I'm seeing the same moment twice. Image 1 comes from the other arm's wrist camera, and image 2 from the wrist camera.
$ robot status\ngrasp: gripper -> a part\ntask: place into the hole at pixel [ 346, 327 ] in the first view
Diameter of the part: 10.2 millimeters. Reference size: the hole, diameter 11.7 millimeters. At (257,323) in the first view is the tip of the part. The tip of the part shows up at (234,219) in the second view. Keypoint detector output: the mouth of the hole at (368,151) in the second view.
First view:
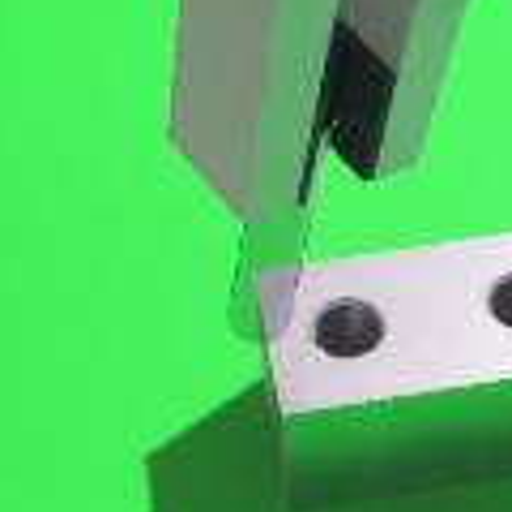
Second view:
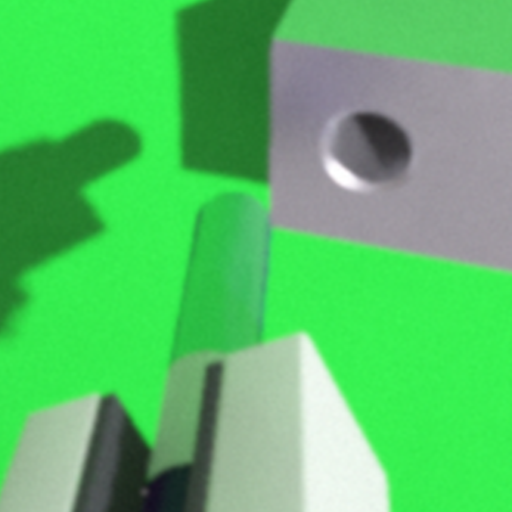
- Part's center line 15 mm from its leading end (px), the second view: (224,296)
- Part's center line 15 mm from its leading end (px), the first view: (270,257)
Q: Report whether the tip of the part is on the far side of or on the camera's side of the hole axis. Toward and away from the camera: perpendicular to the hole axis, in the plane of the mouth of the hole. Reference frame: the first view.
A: Camera's side
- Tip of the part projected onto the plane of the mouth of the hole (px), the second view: (258,168)
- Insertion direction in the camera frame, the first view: [0.00, 0.63, 0.78]
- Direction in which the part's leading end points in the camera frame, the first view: [-0.19, 0.67, 0.72]
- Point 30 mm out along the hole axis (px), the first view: (342,204)
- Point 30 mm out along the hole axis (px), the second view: (320,300)
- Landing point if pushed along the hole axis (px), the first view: (261,369)
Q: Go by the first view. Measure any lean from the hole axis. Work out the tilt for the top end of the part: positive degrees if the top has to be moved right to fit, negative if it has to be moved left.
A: -11°
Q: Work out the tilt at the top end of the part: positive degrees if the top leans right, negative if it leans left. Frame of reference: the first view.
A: +11°
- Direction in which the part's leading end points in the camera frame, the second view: [0.08, -0.42, 0.90]
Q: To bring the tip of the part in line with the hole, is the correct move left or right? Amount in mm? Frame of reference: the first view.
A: 14.8 mm right
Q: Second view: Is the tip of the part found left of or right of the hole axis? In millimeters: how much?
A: 13.4 mm left
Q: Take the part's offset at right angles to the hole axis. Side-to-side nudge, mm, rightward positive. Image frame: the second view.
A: 13.4 mm
